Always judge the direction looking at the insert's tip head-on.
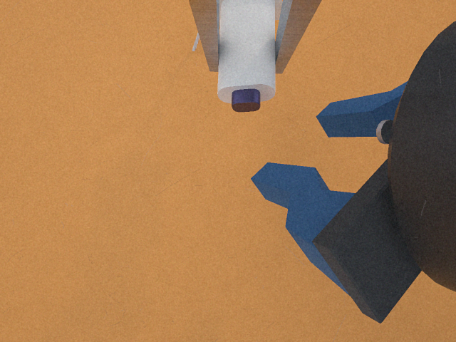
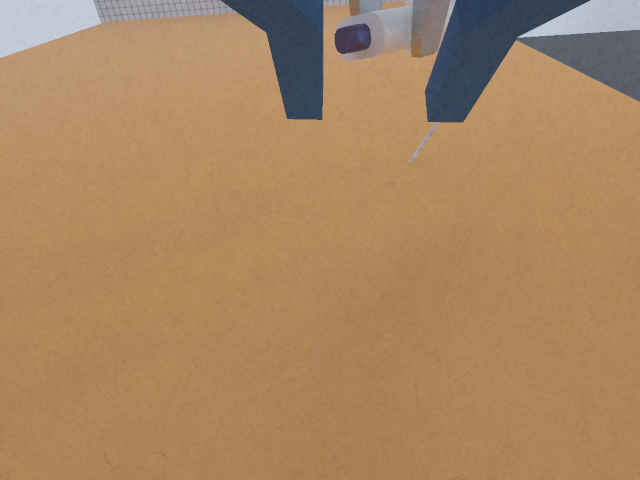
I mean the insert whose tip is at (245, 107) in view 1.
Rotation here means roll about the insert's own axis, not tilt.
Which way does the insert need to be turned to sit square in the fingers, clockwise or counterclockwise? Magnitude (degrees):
clockwise, 12 degrees

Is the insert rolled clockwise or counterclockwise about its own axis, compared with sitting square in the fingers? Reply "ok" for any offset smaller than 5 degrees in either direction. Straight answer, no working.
counterclockwise
